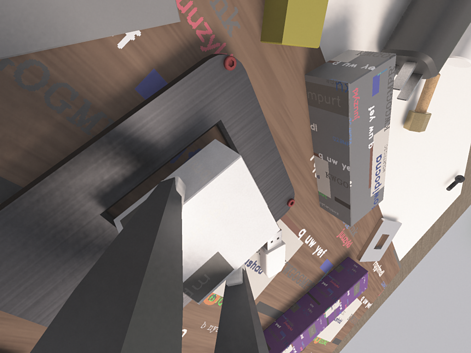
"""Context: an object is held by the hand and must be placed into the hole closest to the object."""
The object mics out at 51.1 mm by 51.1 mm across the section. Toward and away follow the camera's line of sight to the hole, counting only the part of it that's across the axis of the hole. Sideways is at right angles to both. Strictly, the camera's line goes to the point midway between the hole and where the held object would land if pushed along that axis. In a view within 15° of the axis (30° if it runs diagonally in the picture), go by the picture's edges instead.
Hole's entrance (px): [199, 208]
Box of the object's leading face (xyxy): [113, 138, 256, 275]
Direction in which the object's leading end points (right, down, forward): [-0.54, -0.42, 0.73]
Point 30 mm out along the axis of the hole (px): [233, 246]
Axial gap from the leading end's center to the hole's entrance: 2 mm
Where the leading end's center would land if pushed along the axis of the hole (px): [195, 211]
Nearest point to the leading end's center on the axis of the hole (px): [200, 210]

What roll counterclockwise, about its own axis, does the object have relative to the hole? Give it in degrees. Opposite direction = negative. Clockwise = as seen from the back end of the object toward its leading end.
0

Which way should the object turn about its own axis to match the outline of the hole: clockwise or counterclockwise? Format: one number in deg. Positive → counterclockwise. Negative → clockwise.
0

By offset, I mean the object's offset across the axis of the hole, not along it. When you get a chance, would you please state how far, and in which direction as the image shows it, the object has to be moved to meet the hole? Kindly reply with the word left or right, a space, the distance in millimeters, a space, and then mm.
right 2 mm

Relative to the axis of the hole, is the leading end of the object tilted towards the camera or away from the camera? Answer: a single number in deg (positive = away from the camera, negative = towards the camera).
0
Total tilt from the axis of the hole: 0°
